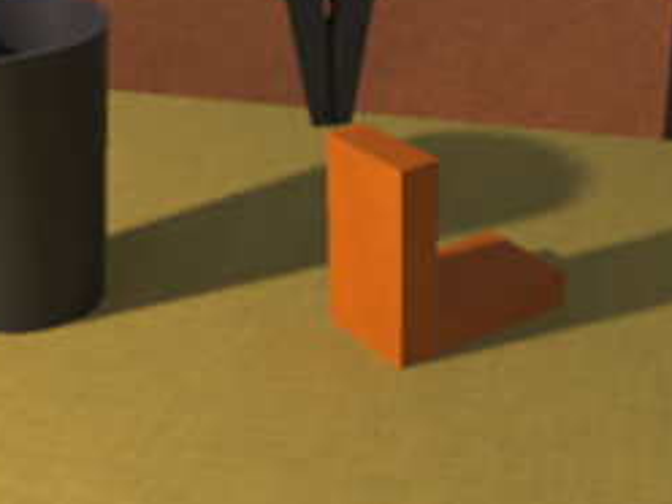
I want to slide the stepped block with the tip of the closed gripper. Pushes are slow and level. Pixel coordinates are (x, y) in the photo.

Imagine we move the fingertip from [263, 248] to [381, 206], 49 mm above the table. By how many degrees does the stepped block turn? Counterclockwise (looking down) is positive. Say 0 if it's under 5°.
0
